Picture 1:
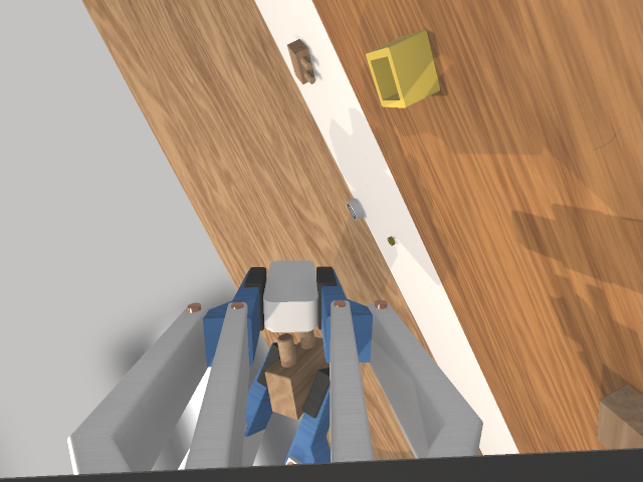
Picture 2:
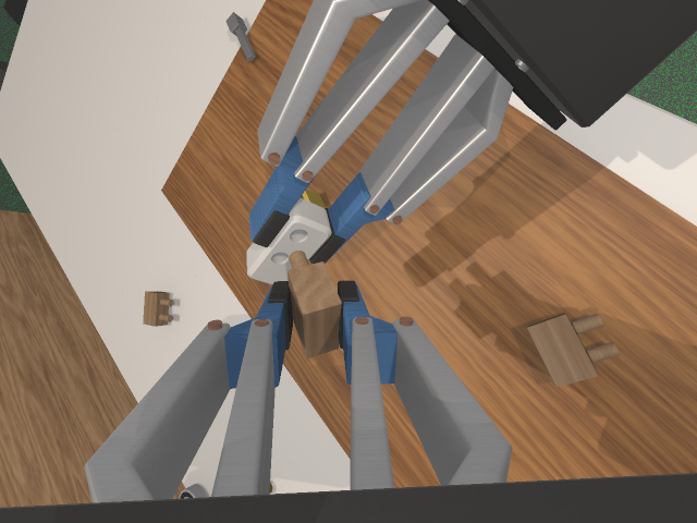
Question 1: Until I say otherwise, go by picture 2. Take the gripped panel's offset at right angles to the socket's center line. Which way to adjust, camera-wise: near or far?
Near.
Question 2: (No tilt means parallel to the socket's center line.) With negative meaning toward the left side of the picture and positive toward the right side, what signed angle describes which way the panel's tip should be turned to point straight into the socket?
+10°
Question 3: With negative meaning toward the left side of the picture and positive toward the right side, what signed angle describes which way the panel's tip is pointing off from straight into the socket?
-10°
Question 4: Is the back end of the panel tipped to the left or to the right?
right
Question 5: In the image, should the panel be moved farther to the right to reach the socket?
No
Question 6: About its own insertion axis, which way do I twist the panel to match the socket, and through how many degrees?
Clockwise, through 35 degrees.
